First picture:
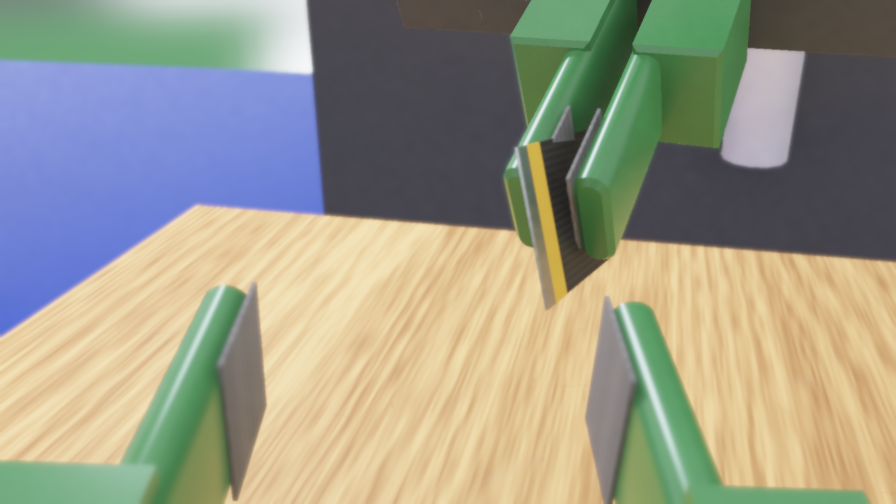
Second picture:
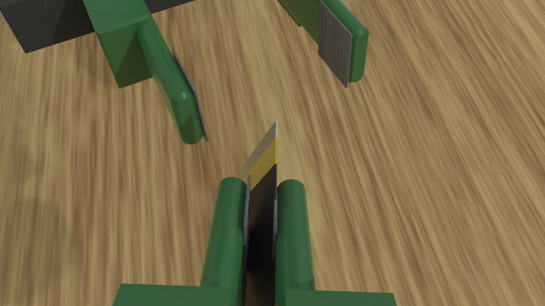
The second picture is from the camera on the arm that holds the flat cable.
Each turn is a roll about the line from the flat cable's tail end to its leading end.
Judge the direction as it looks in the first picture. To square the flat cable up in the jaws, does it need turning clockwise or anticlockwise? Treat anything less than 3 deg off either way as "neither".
clockwise
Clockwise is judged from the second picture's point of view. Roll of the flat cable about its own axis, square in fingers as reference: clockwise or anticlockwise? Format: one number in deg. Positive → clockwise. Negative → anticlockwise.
17
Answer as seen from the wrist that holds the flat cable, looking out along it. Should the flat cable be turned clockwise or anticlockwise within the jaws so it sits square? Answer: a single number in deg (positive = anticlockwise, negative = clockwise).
17
